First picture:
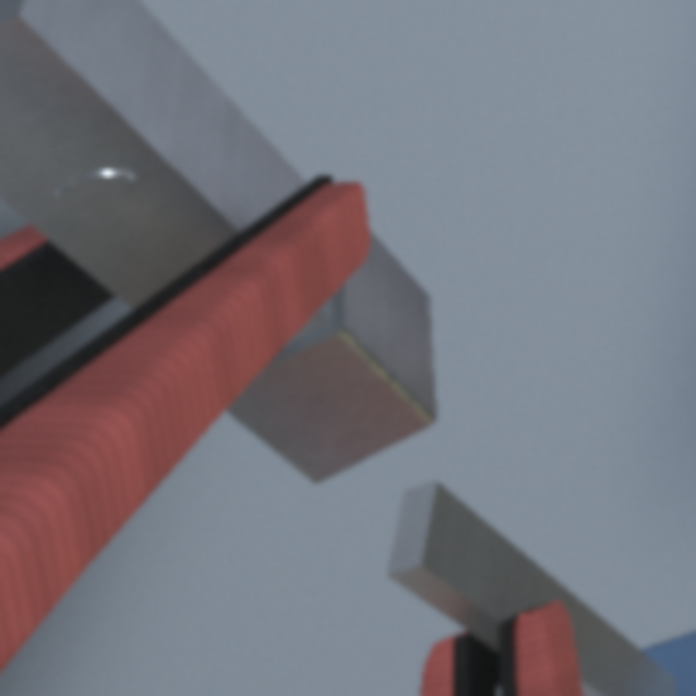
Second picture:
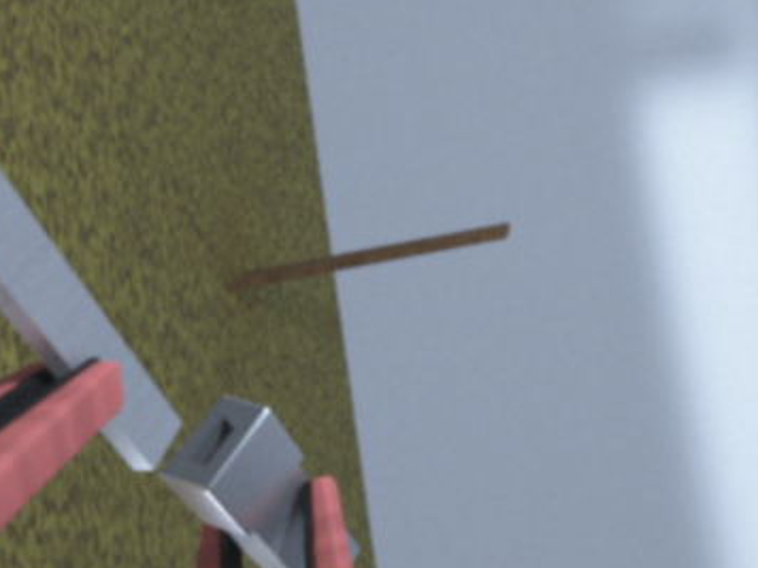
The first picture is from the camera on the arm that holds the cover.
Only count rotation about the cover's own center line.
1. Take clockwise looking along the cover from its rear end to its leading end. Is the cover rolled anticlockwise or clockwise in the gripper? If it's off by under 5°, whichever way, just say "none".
Anticlockwise

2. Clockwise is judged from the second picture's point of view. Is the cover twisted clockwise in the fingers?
Yes

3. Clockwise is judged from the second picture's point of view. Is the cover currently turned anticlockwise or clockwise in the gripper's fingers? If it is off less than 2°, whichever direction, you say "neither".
Clockwise
